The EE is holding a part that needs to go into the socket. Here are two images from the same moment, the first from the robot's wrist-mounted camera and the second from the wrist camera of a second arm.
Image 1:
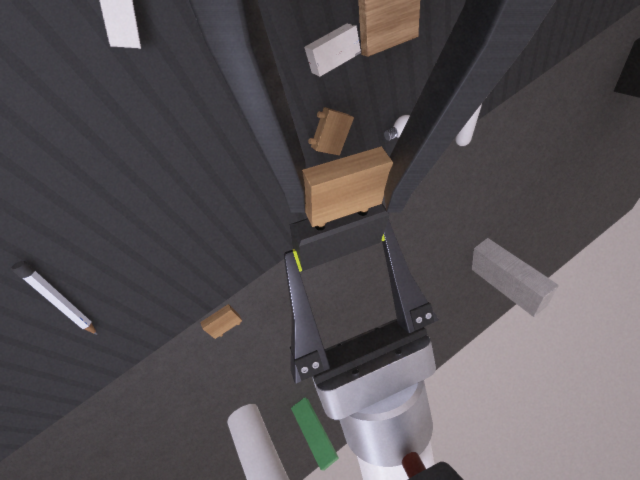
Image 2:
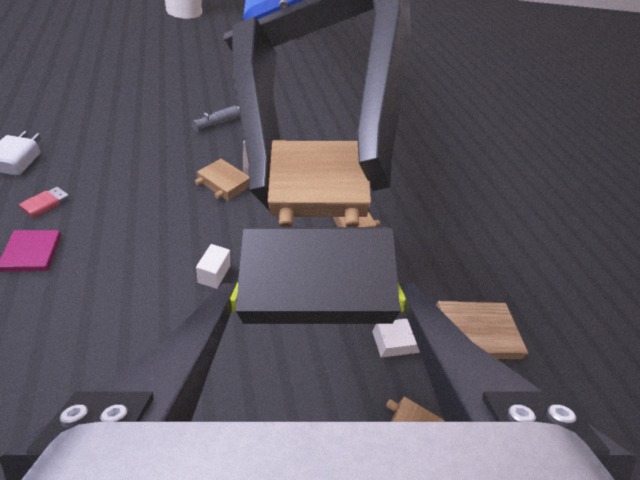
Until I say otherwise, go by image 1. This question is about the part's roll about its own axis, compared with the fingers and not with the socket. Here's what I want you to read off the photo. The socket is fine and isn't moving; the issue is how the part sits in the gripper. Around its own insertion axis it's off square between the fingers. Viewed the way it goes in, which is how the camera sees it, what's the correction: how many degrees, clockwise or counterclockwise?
22.4 degrees clockwise
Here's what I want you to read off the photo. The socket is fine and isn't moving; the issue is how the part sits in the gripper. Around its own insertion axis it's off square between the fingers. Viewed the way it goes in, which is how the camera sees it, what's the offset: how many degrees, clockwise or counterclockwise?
22.4 degrees counterclockwise
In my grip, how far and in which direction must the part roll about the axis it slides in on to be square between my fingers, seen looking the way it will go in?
22.4° clockwise
